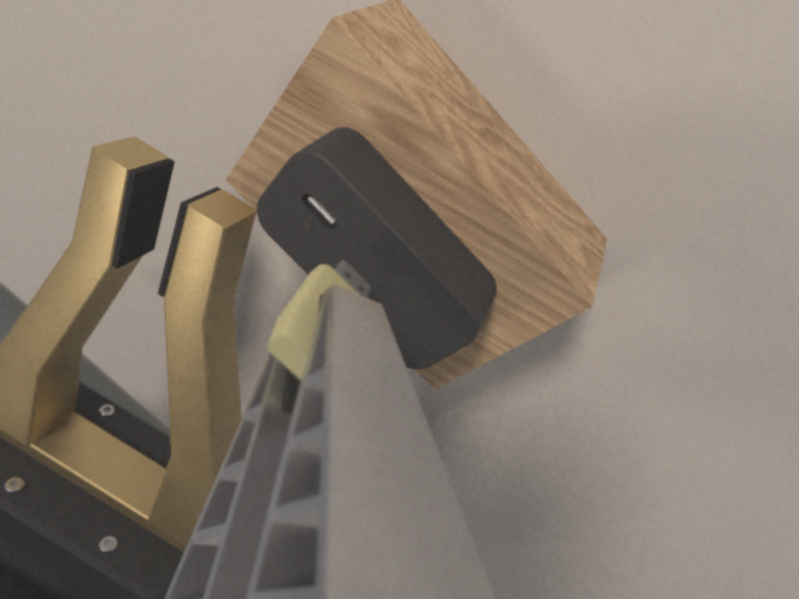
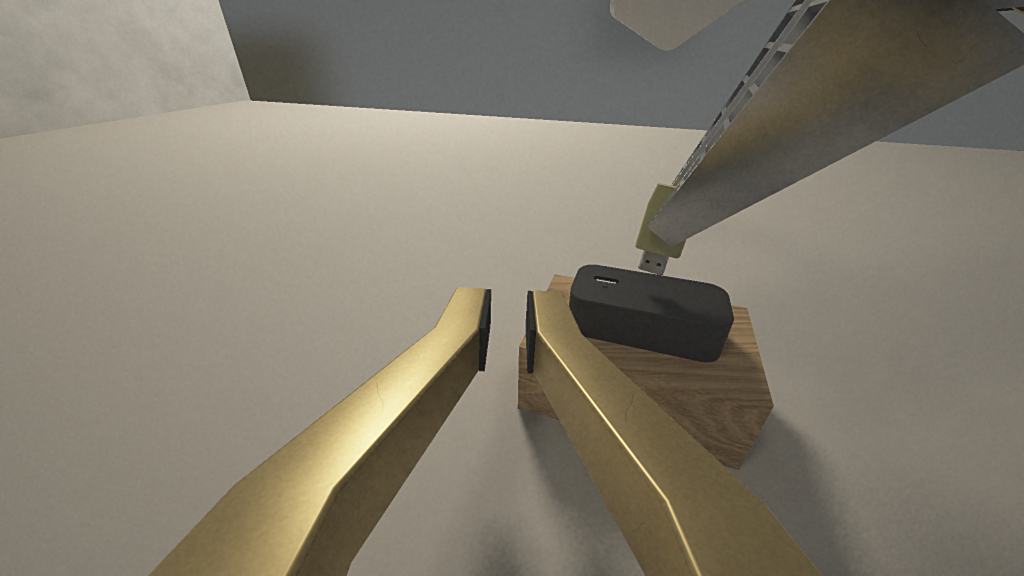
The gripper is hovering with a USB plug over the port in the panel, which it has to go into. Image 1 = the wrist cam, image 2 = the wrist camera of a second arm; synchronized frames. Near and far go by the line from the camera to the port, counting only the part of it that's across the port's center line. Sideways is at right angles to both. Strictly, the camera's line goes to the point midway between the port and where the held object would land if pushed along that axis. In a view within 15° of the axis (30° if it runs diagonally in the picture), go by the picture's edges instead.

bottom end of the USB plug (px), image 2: (650, 271)
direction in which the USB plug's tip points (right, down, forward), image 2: [-0.16, 0.90, 0.41]
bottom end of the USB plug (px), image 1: (354, 276)
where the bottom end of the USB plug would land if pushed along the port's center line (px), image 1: (368, 261)
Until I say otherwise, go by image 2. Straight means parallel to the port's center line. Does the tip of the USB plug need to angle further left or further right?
Further right
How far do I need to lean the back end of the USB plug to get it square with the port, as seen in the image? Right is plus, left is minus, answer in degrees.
-6°
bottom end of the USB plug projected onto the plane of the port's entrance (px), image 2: (646, 286)
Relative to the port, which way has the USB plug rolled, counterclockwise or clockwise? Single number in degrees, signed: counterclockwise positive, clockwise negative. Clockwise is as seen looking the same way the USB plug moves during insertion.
-4
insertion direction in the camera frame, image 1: [0.39, -0.54, 0.74]
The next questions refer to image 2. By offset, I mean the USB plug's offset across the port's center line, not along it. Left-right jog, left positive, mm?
13.6 mm
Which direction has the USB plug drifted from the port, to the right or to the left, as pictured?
It has drifted to the right.
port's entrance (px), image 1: (319, 212)
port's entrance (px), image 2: (606, 279)
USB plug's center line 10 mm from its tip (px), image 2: (659, 243)
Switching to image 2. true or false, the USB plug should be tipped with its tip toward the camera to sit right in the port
false
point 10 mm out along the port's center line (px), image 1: (291, 235)
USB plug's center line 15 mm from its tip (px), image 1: (330, 320)
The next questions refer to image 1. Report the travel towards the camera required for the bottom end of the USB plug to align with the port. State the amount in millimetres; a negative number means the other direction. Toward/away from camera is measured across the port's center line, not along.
-0.2
